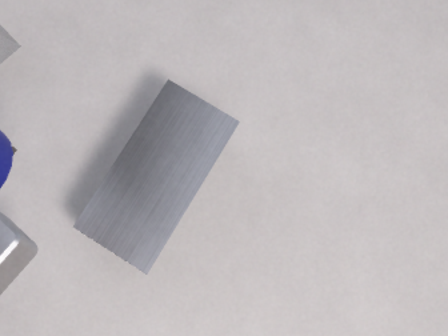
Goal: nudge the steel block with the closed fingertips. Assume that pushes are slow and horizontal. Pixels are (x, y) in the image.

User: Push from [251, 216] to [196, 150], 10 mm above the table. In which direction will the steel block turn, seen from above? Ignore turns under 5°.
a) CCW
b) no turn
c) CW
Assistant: a
